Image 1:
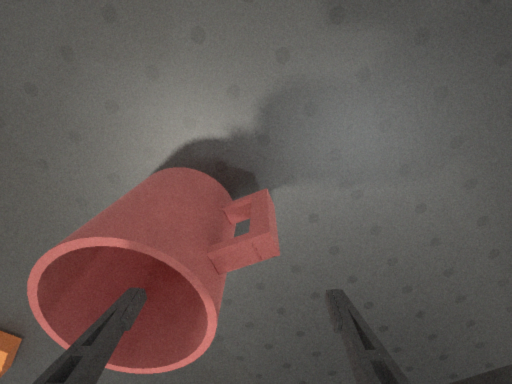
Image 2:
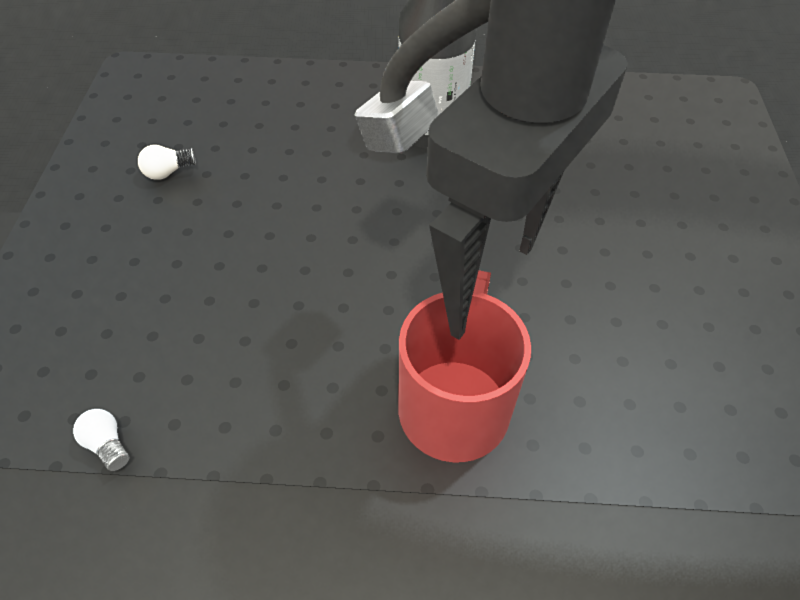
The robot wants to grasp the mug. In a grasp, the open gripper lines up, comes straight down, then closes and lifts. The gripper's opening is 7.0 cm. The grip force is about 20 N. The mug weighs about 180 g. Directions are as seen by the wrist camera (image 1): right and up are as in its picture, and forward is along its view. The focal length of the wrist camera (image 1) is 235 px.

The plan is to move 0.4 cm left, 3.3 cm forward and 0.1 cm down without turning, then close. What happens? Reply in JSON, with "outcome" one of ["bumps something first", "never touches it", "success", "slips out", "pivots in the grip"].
{"outcome": "success"}

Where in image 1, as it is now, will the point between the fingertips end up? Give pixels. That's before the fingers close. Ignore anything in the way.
[233, 269]

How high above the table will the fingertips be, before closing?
4.6 cm

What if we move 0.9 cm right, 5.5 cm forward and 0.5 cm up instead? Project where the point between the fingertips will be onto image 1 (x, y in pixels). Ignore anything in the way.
[257, 247]

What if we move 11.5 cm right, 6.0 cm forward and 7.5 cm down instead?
[421, 369]

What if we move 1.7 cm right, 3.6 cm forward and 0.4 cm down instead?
[272, 273]

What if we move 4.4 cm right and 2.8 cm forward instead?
[326, 270]

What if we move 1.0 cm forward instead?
[237, 283]

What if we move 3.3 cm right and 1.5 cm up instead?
[318, 254]

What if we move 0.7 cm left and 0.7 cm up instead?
[218, 274]

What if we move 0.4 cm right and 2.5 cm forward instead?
[248, 272]
